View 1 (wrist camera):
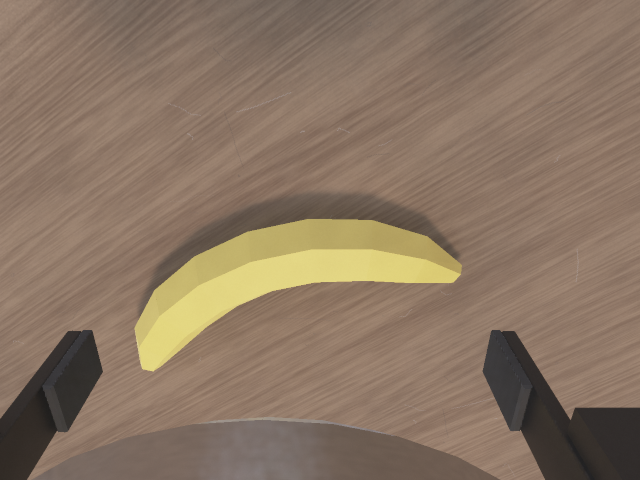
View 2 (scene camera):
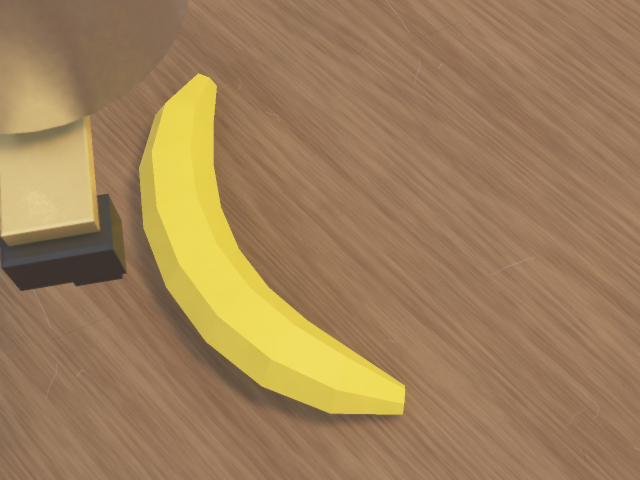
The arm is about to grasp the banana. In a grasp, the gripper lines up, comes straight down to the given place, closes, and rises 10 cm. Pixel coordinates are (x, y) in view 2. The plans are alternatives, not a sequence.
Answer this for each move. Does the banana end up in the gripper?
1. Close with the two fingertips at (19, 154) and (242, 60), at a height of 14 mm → No
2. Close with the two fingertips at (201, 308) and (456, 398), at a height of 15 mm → No
